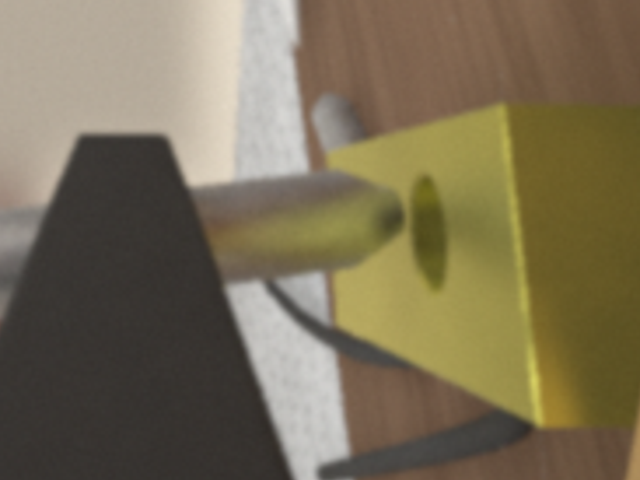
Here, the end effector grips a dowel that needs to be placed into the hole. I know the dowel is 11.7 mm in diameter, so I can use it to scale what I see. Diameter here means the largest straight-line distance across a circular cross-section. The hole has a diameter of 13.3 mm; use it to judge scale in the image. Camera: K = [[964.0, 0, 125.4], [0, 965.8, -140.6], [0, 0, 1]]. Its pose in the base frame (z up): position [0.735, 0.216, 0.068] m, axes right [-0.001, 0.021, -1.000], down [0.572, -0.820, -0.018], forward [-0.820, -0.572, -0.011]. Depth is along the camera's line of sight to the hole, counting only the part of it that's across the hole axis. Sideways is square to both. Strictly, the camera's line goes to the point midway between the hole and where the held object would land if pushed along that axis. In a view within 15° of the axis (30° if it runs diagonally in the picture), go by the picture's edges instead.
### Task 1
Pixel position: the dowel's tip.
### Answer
[396, 211]
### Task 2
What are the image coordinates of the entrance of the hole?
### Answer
[427, 232]
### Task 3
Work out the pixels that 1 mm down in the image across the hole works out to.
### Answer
8.9
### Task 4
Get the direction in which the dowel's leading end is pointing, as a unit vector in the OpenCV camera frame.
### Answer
[0.98, -0.05, 0.18]
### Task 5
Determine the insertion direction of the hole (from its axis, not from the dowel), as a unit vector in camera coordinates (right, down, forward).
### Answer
[1.00, 0.02, 0.01]
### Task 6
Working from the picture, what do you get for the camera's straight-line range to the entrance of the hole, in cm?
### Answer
13.0 cm
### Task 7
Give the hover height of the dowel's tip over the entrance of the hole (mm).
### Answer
2.5 mm
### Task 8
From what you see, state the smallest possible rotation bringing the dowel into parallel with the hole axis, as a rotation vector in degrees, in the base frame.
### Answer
[2, -11, 0]
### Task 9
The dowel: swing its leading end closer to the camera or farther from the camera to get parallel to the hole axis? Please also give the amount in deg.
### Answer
closer, 8°
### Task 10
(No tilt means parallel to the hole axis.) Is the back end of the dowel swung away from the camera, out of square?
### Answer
No
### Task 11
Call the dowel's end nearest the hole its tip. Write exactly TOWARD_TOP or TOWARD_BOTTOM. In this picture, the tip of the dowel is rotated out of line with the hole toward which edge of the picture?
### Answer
TOWARD_TOP
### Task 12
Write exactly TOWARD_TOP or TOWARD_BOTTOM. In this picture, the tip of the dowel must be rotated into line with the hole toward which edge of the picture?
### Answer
TOWARD_BOTTOM
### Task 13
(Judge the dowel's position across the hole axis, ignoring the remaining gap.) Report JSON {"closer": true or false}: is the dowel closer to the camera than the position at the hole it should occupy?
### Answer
{"closer": false}
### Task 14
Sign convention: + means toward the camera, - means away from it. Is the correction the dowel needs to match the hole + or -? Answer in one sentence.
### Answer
The correction is +.
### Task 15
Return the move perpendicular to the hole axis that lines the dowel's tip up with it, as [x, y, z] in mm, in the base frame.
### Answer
[4.1, 1.6, 0.0]
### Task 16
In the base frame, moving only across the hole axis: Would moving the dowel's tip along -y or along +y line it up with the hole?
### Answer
+y
